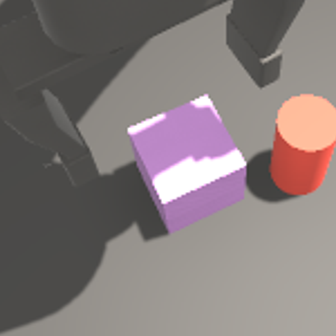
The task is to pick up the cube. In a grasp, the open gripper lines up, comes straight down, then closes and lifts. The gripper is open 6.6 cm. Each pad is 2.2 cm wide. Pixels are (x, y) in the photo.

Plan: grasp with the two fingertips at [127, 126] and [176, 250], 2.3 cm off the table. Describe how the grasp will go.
It's held firmly, and lifts cleanly.
